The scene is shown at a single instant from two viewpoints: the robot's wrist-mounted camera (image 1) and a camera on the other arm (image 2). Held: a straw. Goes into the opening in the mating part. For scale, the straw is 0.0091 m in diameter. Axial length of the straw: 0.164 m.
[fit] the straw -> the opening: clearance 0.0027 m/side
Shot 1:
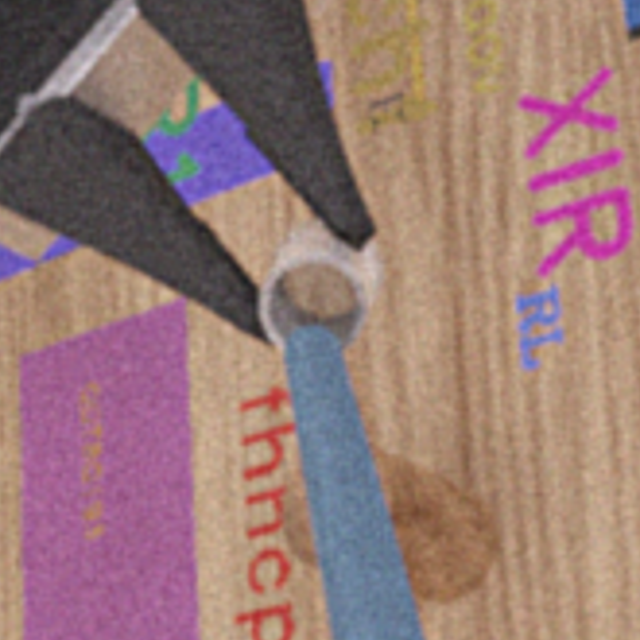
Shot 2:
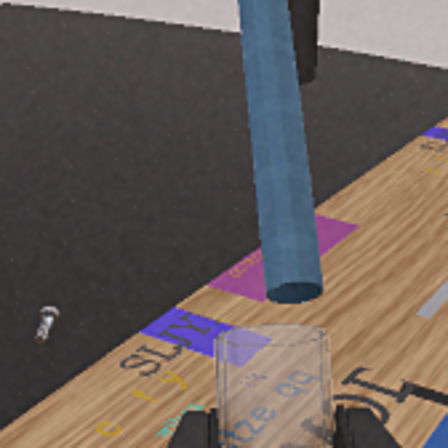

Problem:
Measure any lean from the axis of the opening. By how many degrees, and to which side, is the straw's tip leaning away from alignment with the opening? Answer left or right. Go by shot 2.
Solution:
3 degrees, right
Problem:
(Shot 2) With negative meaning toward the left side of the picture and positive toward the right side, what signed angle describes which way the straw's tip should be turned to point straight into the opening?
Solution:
-3°
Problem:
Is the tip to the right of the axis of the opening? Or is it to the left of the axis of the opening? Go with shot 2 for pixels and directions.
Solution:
Right
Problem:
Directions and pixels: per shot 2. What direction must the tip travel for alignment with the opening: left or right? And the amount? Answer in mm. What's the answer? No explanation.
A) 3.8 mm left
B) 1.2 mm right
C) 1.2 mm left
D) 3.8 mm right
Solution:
A
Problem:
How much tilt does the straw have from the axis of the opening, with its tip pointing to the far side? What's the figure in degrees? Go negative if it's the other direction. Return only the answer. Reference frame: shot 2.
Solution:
-8
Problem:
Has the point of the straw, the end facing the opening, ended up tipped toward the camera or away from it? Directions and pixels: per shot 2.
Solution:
Toward the camera
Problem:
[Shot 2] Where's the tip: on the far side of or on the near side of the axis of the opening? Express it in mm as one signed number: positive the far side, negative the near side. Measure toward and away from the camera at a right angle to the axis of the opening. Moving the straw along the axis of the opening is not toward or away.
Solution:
4.5
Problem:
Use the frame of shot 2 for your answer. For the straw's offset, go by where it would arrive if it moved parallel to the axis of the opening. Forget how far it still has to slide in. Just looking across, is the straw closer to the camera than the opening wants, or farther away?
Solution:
farther away
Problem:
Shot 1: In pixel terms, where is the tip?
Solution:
(312, 353)
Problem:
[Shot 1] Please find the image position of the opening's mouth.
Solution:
(313, 306)
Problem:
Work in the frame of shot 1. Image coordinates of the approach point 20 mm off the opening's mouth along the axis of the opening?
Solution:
(303, 332)
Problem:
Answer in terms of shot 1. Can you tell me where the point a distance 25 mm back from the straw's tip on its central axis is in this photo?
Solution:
(323, 403)
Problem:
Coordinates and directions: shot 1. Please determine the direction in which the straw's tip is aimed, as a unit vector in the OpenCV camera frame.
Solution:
[-0.13, -0.34, 0.93]
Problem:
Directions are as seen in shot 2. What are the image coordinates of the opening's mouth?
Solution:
(271, 336)
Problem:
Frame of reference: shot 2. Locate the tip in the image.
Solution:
(294, 293)
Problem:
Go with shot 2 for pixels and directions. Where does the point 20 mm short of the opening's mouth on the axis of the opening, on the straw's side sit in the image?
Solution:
(266, 210)
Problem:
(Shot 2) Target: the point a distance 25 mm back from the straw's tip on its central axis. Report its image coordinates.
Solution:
(280, 156)
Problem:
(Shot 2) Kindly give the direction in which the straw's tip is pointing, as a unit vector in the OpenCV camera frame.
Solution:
[0.08, 0.93, -0.36]
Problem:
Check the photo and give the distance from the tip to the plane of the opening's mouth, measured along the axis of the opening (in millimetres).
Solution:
7.7
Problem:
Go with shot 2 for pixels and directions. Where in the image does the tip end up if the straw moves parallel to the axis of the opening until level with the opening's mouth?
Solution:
(297, 341)
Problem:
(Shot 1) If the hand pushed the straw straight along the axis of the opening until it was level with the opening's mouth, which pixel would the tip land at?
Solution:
(315, 343)
